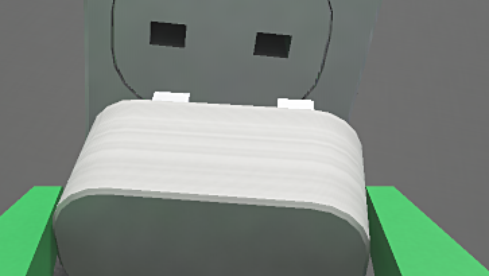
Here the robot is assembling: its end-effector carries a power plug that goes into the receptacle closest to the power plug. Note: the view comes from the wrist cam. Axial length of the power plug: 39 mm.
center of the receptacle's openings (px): [220, 40]
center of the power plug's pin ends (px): [233, 104]
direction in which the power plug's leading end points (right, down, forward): [0.11, -0.66, 0.74]
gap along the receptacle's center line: 25.8 mm
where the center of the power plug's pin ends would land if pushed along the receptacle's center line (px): [230, 42]
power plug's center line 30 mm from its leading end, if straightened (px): [238, 207]
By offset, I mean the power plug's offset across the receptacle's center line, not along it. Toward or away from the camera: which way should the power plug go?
Toward the camera
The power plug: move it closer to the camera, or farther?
Closer
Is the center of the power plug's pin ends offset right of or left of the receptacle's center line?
right
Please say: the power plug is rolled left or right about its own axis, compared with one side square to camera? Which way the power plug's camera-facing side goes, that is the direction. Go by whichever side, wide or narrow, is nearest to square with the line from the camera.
left
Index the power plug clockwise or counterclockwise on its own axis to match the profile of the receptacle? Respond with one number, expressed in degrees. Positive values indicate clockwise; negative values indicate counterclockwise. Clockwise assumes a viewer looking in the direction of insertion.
6
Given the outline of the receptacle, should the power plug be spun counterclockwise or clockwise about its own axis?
clockwise
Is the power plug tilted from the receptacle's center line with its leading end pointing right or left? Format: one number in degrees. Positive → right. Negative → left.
7
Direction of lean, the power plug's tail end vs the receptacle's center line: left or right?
left
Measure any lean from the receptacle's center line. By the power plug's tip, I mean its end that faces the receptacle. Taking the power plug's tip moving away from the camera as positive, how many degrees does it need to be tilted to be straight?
2°
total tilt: 7°
